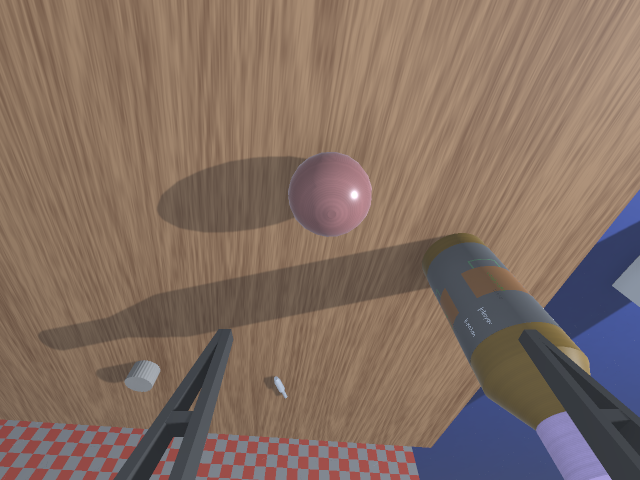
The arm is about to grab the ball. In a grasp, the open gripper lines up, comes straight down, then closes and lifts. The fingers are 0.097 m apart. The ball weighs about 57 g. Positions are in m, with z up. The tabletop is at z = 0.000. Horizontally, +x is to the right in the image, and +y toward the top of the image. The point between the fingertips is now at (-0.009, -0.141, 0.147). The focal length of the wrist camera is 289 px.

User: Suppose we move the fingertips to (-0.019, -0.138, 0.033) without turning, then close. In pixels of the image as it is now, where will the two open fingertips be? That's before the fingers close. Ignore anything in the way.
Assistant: (257, 191) and (404, 192)

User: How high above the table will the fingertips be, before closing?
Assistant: 0.033 m

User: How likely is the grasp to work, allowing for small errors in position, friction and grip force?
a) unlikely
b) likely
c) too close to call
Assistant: b

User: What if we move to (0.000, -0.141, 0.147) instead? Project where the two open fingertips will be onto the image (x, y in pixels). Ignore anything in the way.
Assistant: (257, 334) and (545, 334)

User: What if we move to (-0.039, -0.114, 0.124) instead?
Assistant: (148, 228) and (424, 230)
